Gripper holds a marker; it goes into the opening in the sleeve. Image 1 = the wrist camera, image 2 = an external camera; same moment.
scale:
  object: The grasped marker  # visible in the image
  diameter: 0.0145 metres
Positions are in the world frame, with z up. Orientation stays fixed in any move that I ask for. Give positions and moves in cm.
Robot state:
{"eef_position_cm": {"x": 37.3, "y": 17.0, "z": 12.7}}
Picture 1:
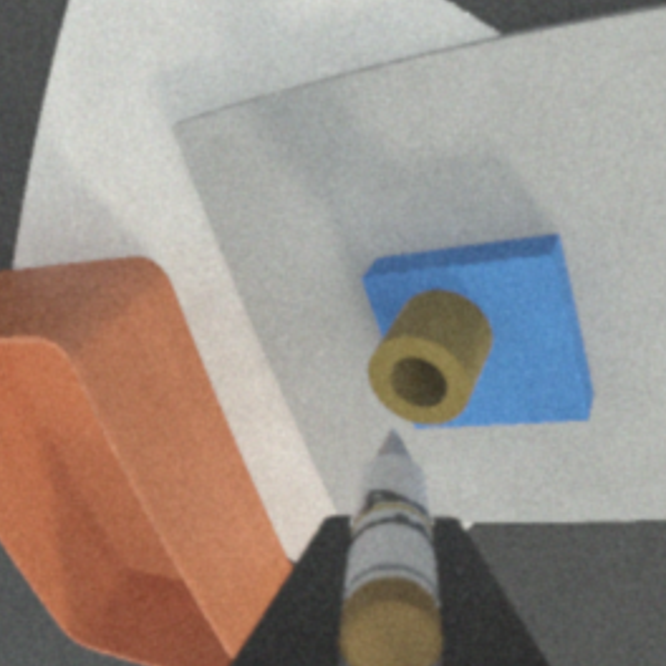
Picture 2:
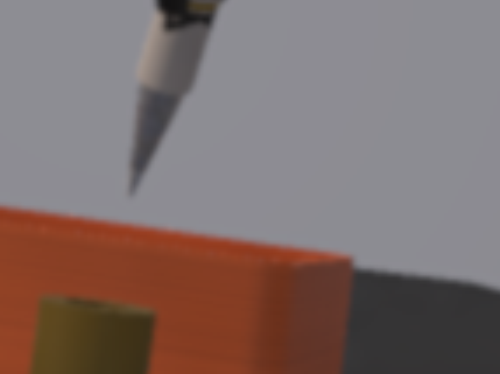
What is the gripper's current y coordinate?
17.0 cm
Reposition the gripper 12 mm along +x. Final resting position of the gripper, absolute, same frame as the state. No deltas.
{"x": 38.5, "y": 17.0, "z": 12.7}
